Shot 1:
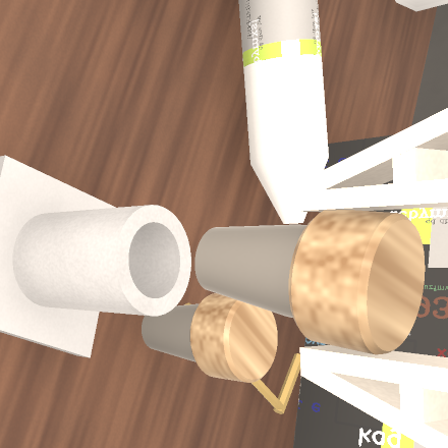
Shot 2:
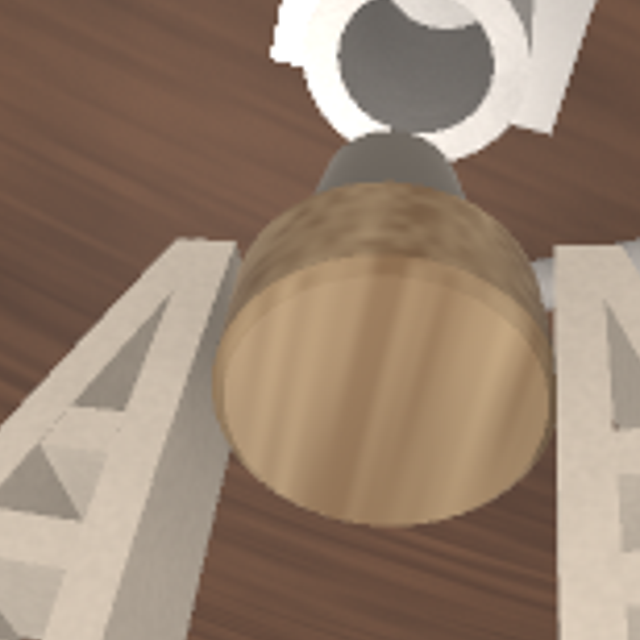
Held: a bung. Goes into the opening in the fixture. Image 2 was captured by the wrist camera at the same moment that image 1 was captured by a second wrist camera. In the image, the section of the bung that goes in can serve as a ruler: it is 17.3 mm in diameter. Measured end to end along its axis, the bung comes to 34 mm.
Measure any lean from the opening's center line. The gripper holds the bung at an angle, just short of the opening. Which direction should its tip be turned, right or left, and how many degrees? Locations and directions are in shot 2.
Right, 6 degrees
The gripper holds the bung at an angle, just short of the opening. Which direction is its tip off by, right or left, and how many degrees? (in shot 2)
Left, 6 degrees
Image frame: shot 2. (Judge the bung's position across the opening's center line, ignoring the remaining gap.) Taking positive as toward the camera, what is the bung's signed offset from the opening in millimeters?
-5.0 mm
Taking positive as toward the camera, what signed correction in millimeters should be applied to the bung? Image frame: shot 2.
+5.0 mm
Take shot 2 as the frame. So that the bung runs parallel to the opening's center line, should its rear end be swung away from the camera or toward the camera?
Away
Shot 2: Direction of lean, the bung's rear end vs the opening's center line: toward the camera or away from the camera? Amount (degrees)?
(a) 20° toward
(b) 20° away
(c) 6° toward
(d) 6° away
c
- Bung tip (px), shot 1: [213, 259]
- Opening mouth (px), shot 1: [155, 260]
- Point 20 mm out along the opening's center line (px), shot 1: [231, 260]
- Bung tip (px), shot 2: [390, 191]
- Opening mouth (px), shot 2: [415, 63]
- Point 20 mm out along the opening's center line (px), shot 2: [389, 147]
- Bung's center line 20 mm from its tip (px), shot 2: [387, 304]
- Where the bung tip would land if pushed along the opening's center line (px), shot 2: [414, 104]
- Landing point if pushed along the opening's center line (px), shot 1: [139, 258]
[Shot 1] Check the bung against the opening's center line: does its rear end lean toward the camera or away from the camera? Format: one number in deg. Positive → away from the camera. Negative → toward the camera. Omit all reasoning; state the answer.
4
